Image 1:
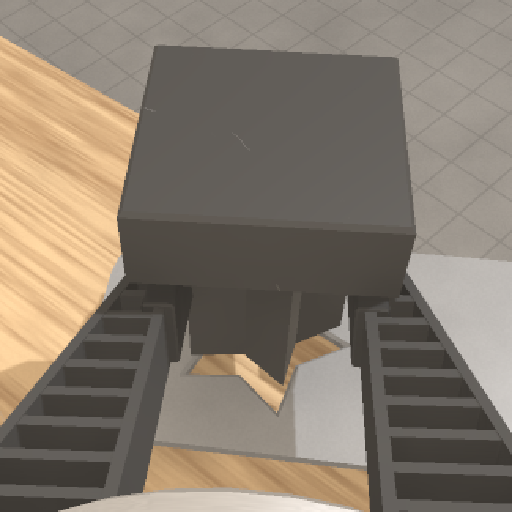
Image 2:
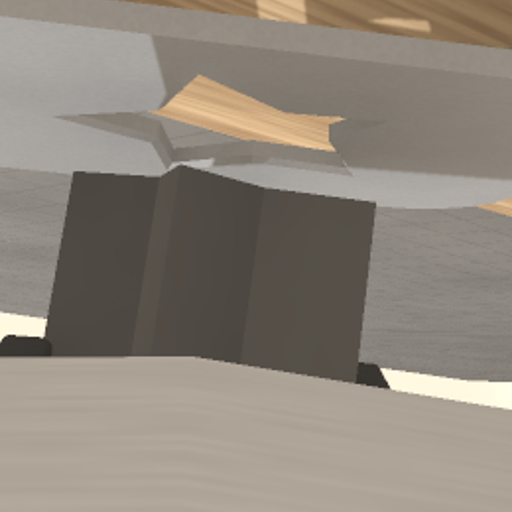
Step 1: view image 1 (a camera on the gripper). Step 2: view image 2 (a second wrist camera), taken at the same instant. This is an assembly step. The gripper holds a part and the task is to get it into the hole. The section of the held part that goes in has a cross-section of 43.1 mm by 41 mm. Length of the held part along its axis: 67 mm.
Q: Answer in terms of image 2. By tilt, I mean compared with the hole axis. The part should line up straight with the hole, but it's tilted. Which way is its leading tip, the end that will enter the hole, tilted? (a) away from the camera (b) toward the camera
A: b
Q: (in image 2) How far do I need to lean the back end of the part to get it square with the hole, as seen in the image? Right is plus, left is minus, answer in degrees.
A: 4°
